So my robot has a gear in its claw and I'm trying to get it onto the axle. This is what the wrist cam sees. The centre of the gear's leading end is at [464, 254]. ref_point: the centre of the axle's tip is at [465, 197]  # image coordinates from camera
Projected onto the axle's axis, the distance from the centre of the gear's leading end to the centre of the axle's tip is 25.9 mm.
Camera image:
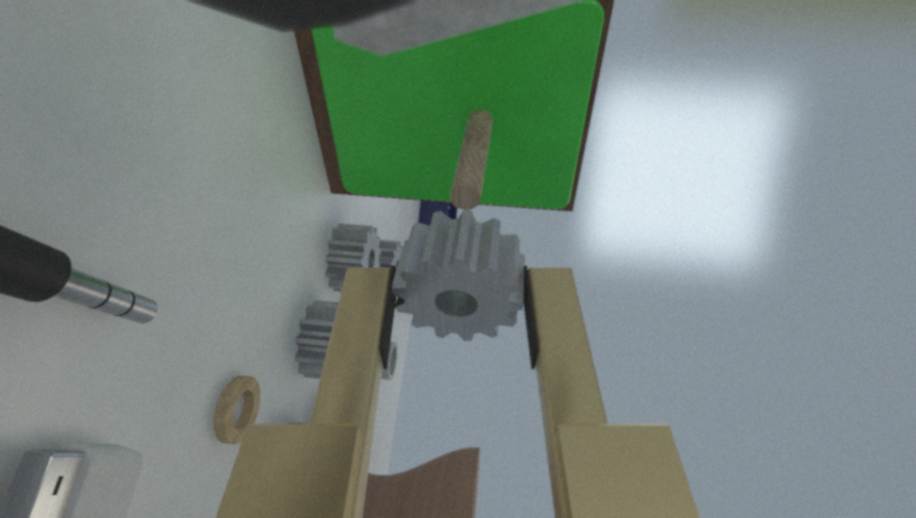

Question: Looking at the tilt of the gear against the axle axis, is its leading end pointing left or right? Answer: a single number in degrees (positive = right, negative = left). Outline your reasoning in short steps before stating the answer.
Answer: Leading end at [464, 254]
10 mm back along its center line: [460, 279]
If it were straight, that would be at [460, 277]
The difference has a component of 0.4 px right
At about 3.35 px/mm, that's 0.4 / 3.35 = 0.1 mm
Its rear end leans asin(0.1 / 10) = 1° that way, so its leading end points left
=> -1

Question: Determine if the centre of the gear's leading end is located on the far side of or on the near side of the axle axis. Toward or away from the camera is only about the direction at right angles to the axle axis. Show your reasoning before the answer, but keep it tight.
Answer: Leading end at [464, 254], axle at [465, 197]
Gap along the axis ≈ 25.9 mm
Pushed straight on, it lands at [472, 204]
Its miss has a component of 5.4 px to the far side
Scale that way ≈ 2.28 px/mm
Offset = 5.4 / 2.28 = 2.4 mm
=> Far side

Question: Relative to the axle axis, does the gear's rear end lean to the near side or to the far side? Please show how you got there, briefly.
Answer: If it were straight, the gear would be seen about 44° from end-on
It's seen about 47° from end-on
Its rear end leans 47 - 44 = 3° to the far side, so its leading end points to the near side
=> Far side

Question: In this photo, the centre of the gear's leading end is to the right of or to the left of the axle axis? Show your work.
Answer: Leading end at [464, 254], axle at [465, 197]
Gap along the axis ≈ 25.9 mm
Pushed straight on, it lands at [472, 204]
Its miss has a component of 8.8 px right
Scale that way ≈ 2.86 px/mm
Offset = 8.8 / 2.86 = 3.1 mm
=> Right
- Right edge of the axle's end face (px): [480, 200]
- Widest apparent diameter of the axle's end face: 30 px
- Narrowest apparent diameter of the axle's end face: 24 px
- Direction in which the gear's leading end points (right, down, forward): [0.12, -0.72, 0.68]
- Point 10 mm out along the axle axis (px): [461, 215]
